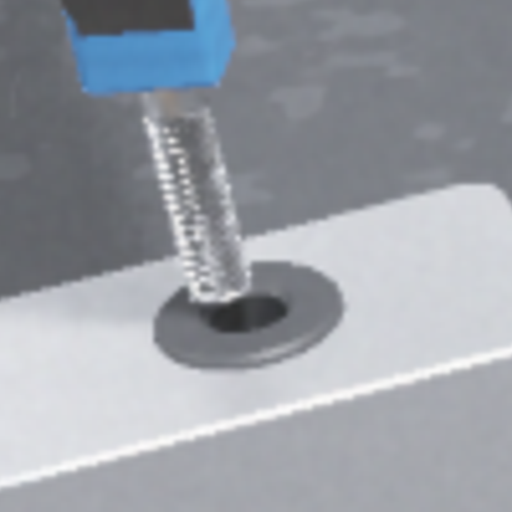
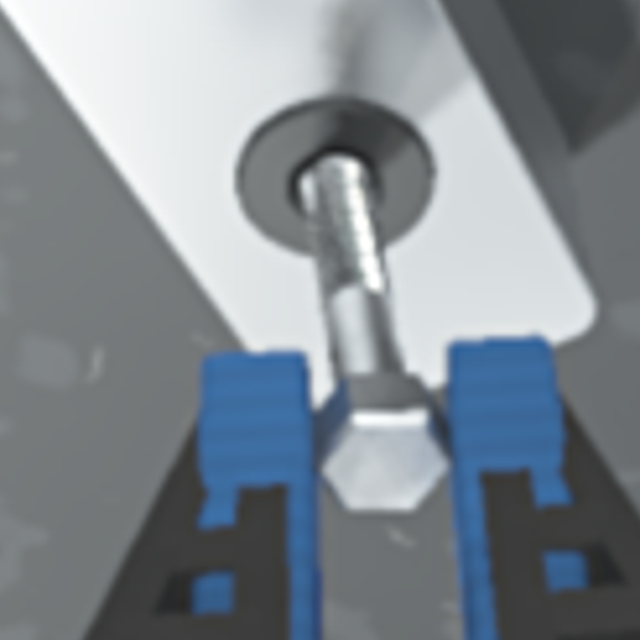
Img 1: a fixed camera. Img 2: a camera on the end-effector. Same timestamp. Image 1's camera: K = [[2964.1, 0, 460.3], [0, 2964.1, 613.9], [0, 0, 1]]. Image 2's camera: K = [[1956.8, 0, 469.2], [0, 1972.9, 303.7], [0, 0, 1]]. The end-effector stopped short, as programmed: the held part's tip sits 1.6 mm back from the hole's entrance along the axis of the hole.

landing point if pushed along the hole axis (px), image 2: (334, 169)
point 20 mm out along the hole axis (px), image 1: (198, 72)

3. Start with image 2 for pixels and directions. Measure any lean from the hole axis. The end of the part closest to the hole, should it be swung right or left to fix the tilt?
It should be swung right.
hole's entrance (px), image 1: (246, 307)
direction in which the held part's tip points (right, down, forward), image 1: [0.19, 0.84, 0.51]
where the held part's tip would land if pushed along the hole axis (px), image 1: (225, 308)
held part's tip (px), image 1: (221, 290)
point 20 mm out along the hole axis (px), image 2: (343, 379)

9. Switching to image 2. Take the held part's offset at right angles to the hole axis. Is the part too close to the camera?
Yes.

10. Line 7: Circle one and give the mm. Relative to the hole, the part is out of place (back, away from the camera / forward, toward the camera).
Forward, toward the camera, 1.7 mm
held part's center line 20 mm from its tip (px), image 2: (366, 361)
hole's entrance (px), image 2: (335, 187)

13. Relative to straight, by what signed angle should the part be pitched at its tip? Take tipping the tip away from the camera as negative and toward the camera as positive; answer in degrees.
+4°

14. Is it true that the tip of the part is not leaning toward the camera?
Yes
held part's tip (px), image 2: (335, 183)
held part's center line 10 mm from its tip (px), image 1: (191, 170)

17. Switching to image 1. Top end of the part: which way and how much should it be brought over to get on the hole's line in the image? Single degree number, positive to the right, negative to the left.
2°

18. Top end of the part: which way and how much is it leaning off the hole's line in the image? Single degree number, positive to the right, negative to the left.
-2°

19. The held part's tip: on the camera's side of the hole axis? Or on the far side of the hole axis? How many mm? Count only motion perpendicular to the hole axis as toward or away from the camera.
0.5 mm to the far side
